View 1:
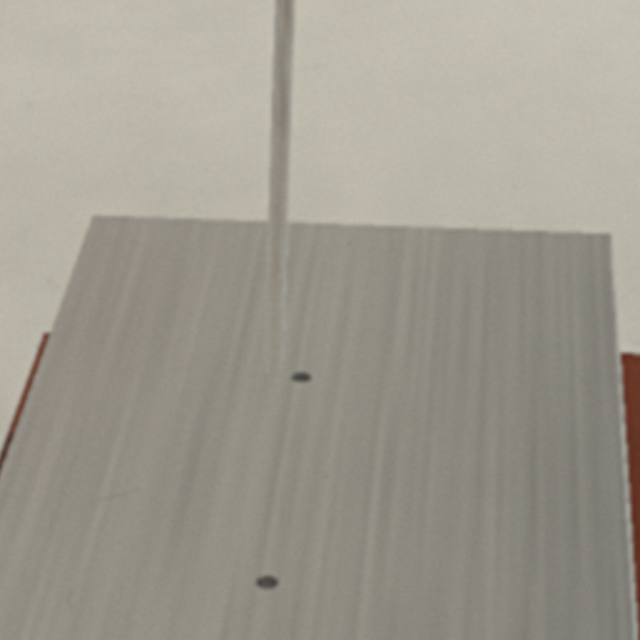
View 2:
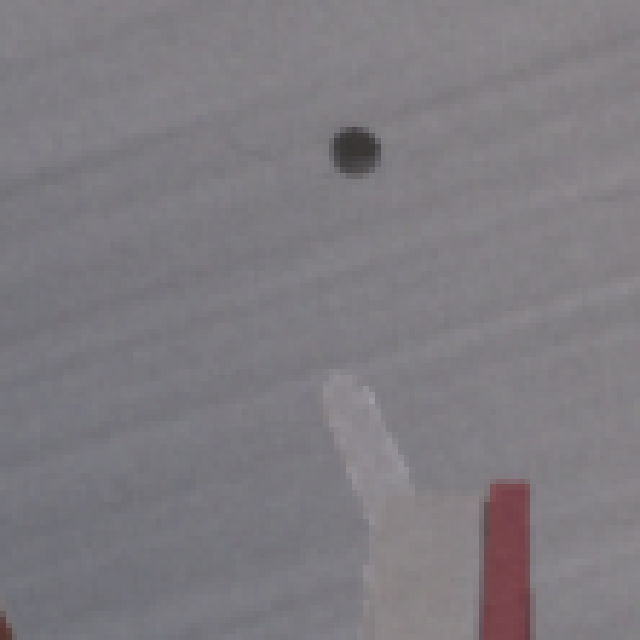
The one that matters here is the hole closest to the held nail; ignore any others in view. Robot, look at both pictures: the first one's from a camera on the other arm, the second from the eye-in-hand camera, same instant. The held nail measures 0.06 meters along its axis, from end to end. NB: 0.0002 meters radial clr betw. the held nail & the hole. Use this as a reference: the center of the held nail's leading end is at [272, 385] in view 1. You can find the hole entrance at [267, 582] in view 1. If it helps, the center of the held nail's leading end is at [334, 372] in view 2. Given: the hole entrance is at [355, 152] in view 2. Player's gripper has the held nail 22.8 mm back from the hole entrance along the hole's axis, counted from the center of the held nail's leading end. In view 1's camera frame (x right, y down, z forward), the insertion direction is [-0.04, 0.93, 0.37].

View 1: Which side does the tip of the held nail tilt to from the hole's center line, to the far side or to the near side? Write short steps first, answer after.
If it were straight, the held nail would be seen about 59° from end-on
It's seen about 71° from end-on
Its back end leans 71 - 59 = 12° to the far side, so its tip points to the near side
=> Near side

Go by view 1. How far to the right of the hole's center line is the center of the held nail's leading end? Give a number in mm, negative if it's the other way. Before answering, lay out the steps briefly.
Tip at [272, 385], hole at [267, 582]
Gap along the axis ≈ 22.8 mm
Pushed straight in, it lands at [272, 582]
Its miss has a component of 5.2 px right
Scale that way ≈ 10.06 px/mm
Offset = 5.2 / 10.06 = 0.5 mm
=> 0.5

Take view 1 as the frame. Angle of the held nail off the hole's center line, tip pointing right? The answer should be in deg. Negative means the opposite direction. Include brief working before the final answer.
Tip at [272, 385]
30 mm back along its center line: [282, 82]
If it were straight, that would be at [272, 103]
The difference has a component of 10.1 px right
At about 10.77 px/mm, that's 10.1 / 10.77 = 0.9 mm
Its back end leans asin(0.9 / 30) = 2° that way, so its tip points left
=> -2

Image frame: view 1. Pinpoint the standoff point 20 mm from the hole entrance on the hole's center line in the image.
[267, 410]

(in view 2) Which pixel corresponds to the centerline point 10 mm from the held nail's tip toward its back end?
[374, 465]

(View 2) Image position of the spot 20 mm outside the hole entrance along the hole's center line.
[331, 333]

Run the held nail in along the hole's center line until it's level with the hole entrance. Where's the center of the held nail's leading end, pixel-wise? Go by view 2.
[360, 161]
